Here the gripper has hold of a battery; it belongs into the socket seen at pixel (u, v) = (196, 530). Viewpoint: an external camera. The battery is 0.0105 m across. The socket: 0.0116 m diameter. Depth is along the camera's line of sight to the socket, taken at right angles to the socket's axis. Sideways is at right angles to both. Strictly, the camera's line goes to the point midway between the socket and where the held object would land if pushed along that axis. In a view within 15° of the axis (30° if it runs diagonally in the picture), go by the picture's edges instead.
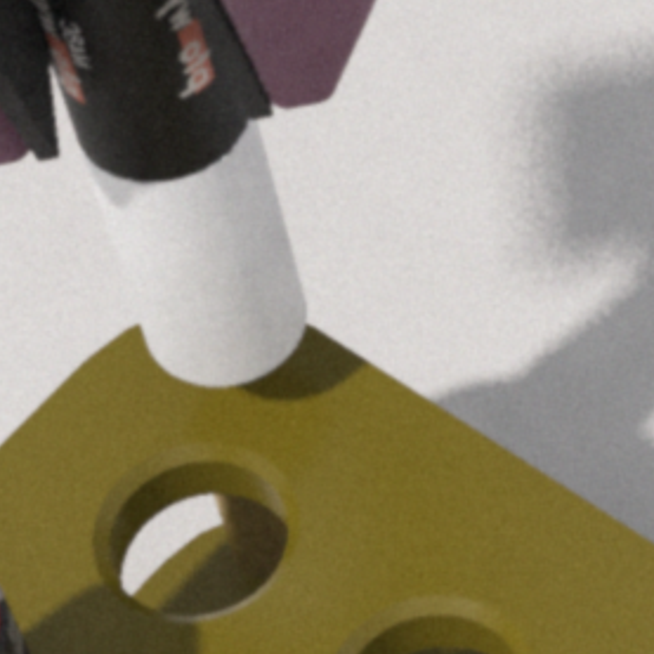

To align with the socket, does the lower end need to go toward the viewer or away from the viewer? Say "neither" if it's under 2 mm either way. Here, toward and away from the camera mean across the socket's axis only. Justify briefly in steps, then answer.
Lower end at (227, 321), socket at (196, 530)
Gap along the axis ≈ 6.1 mm
Pushed straight in, it lands at (242, 372)
Its miss has a component of 136.4 px away from the viewer
Scale that way ≈ 12.78 px/mm
Offset = 136.4 / 12.78 = 10.7 mm
Answer: Toward
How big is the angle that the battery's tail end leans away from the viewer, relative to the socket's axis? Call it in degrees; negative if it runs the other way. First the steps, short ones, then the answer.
Lower end at (227, 321)
30 mm back along its center line: (138, 33)
If it were straight, that would be at (138, 33)
The difference has a component of 0.0 px away from the viewer
At about 13.43 px/mm, that's 0.0 / 13.43 = 0.0 mm
Its tail end leans asin(0.0 / 30) = 0° that way
Answer: 0
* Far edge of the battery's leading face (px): (206, 261)
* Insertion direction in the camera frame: [0.01, 0.55, 0.83]
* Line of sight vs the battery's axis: 35°
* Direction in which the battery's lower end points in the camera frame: [0.01, 0.55, 0.83]
